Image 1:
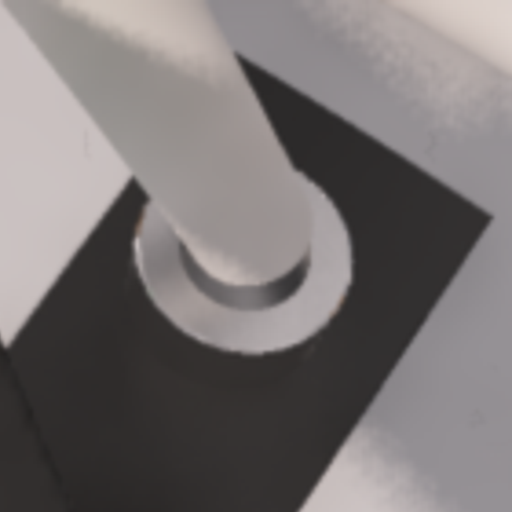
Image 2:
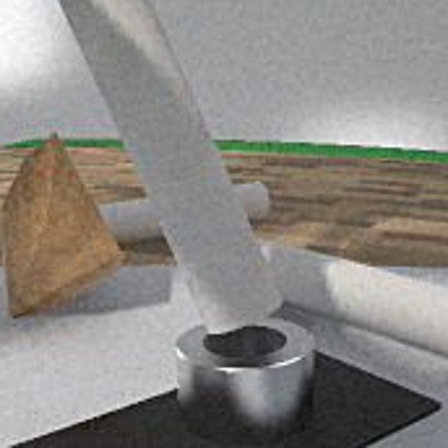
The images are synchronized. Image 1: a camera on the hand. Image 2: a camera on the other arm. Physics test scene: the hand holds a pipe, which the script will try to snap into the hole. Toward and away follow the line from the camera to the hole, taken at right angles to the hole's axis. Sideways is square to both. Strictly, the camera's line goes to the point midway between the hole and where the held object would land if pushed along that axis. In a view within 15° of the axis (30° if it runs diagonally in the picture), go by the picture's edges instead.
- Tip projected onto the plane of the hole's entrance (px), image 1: [244, 240]
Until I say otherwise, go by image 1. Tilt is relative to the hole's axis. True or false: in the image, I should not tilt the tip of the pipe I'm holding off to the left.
False
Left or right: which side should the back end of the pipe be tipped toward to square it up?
Right
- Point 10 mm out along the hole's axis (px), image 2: [242, 290]
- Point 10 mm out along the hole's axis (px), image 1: [258, 217]
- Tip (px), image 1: [250, 226]
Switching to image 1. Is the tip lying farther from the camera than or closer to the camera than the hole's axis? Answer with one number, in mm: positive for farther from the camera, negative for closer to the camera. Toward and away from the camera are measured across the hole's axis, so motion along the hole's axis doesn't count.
+1.1
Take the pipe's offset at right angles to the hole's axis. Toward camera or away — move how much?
1.1 mm toward the camera.
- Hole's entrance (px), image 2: [244, 340]
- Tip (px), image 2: [245, 316]
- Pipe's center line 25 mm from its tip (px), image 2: [191, 193]
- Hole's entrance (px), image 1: [245, 249]
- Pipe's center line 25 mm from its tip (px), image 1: [195, 137]
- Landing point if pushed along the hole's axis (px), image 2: [246, 338]
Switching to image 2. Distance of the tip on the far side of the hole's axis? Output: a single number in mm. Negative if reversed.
+1.1
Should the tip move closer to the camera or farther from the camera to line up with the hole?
Closer
